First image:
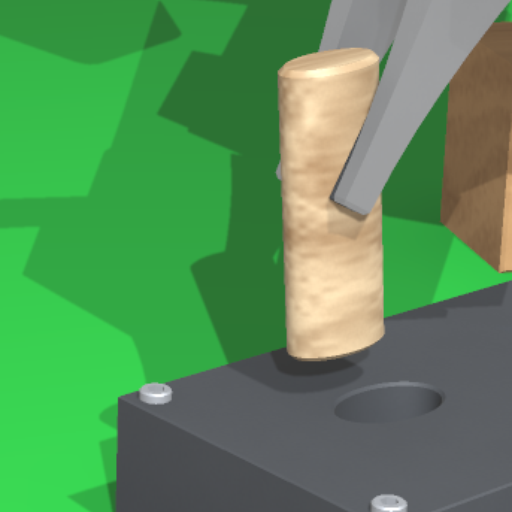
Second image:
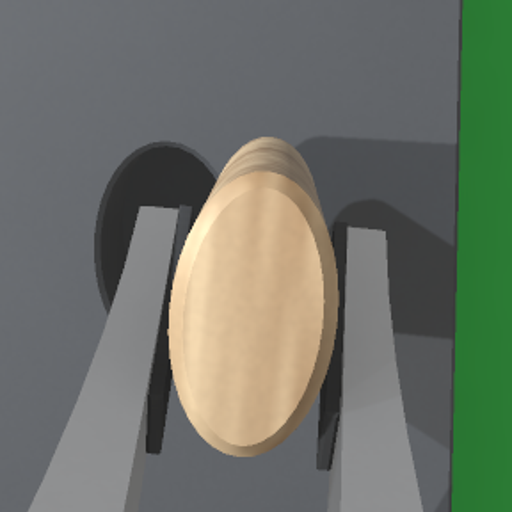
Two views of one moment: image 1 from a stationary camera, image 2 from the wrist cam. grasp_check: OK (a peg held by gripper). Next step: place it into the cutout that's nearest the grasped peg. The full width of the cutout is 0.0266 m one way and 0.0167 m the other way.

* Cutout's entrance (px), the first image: (388, 402)
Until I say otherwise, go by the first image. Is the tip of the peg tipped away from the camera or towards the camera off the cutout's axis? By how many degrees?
Away, 1°
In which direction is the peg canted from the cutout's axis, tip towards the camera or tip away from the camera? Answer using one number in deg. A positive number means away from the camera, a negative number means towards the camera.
1
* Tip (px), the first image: (336, 346)
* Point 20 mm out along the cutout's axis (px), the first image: (394, 311)
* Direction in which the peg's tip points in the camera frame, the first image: [0.04, 0.92, 0.39]
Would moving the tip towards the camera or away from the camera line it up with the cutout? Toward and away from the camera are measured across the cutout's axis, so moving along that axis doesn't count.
Towards
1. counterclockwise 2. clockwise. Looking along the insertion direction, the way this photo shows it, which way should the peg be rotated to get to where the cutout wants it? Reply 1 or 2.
1
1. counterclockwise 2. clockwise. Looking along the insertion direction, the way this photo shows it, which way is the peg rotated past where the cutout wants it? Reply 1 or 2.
2
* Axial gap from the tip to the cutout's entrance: 9.3 mm
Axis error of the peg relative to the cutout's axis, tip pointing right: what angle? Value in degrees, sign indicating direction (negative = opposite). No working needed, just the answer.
4
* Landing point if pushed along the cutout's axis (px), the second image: (265, 222)
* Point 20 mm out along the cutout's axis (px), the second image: (146, 285)
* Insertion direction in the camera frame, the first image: [-0.04, 0.92, 0.38]
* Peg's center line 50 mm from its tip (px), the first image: (329, 115)
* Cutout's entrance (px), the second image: (166, 253)
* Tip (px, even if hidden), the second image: (261, 234)
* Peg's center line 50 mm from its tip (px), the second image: (255, 296)
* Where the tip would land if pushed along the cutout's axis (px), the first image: (333, 388)
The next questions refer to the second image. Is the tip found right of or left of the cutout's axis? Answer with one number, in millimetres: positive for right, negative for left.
12.3
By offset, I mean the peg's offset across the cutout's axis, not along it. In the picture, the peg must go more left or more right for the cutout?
More left
